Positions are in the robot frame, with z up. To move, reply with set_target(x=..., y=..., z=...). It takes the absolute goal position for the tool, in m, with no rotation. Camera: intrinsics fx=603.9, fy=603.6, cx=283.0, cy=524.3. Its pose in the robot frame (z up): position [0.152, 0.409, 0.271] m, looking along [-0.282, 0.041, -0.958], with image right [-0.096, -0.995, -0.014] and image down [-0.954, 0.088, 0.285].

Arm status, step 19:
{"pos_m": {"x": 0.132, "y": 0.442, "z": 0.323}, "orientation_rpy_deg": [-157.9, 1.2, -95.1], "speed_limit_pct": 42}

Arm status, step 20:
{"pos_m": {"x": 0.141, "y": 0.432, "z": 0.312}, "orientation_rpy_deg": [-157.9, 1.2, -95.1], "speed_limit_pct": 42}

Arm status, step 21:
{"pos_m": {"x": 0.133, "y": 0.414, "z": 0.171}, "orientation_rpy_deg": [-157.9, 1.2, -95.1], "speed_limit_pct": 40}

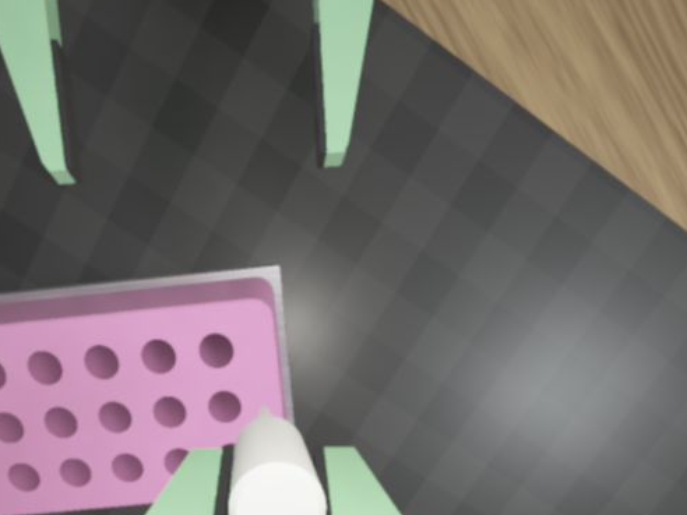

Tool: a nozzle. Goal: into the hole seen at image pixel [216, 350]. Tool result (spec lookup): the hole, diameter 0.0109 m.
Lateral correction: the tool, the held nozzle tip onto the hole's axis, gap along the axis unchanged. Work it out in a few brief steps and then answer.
Now at {"x": 0.133, "y": 0.414, "z": 0.171}
Move by {"x": 0.007, "y": 0.015, "z": 0.002}
x: 0.133 + 0.007 = 0.140
y: 0.414 + 0.015 = 0.429
z: 0.171 + 0.002 = 0.173
Answer: set_target(x=0.140, y=0.429, z=0.173)
